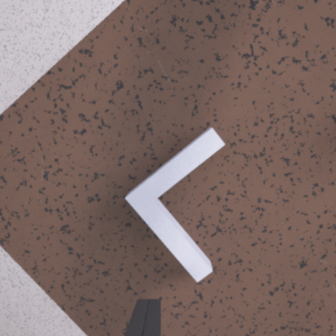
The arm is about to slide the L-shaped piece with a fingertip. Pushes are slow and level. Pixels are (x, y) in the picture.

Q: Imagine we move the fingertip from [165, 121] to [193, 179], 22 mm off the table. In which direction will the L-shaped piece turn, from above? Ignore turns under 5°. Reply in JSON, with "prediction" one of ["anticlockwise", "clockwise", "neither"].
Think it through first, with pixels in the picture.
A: In the picture, it goes mostly down.
The center of mass is at [175, 202].
The push's line passes right of the center of mass.
Pushing down, right of the center of mass, turns it clockwise.
Answer: {"prediction": "clockwise"}
